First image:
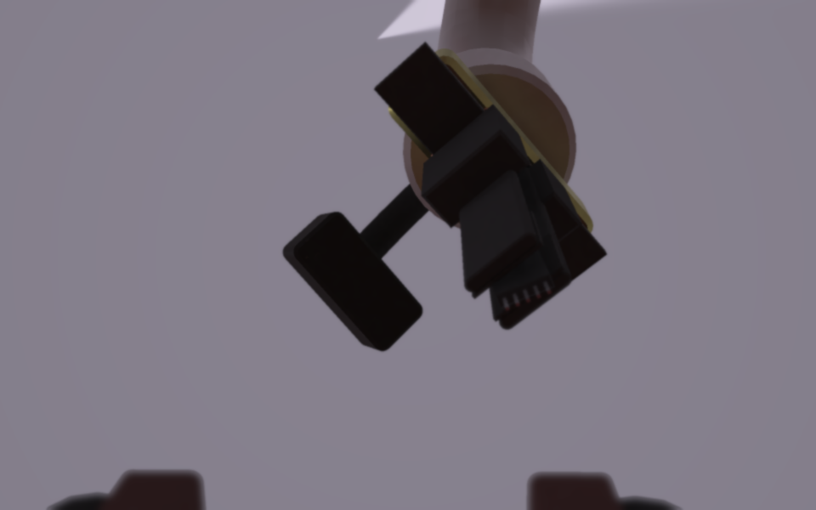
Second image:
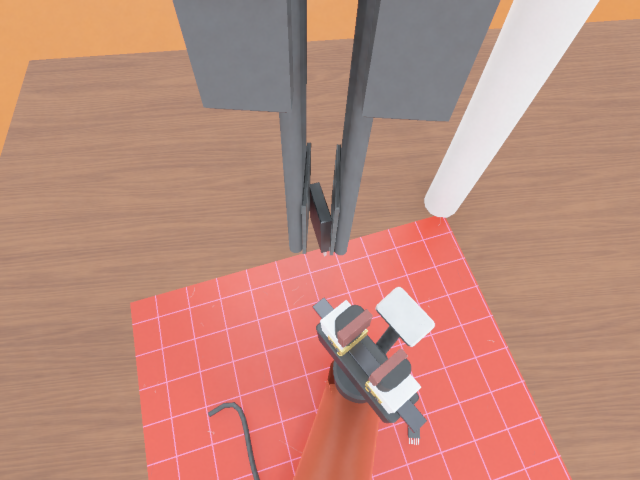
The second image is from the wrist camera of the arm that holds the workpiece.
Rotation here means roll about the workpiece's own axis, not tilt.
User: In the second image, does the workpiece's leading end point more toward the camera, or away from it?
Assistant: Away

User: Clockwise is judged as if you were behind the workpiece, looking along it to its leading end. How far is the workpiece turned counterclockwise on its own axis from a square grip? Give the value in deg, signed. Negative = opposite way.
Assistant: 19

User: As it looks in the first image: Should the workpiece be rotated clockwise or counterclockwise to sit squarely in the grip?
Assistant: Counterclockwise

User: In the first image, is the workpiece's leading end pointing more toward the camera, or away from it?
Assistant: Toward

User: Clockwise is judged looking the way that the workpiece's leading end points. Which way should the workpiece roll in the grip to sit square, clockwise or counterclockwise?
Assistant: Clockwise
